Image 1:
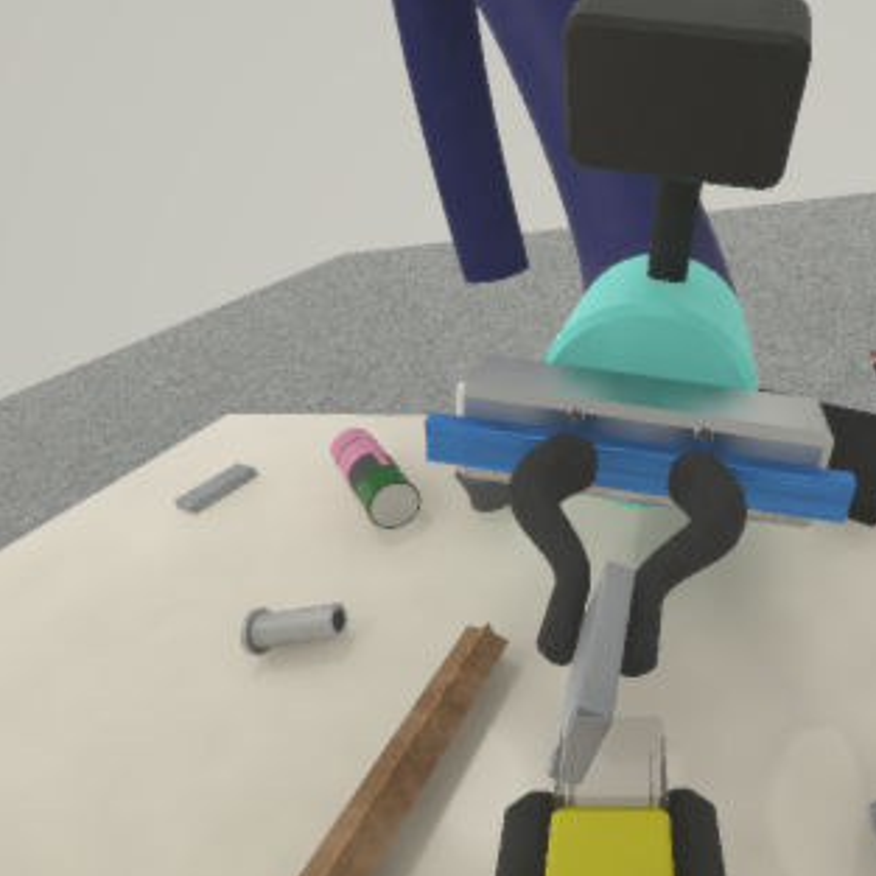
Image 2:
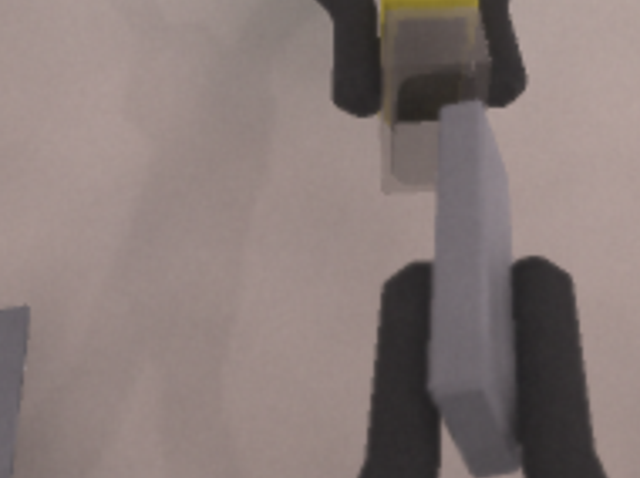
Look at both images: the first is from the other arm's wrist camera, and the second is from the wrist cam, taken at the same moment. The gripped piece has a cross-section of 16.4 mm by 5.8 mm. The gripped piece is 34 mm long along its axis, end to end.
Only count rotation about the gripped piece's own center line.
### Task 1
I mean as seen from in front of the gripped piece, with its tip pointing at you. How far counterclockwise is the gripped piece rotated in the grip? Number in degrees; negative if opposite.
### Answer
-13.5
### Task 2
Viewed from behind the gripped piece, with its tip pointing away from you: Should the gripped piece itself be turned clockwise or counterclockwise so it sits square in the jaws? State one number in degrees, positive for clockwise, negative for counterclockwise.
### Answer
13.5
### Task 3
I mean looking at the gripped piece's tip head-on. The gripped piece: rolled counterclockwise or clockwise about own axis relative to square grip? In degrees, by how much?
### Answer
Clockwise, 13.5°
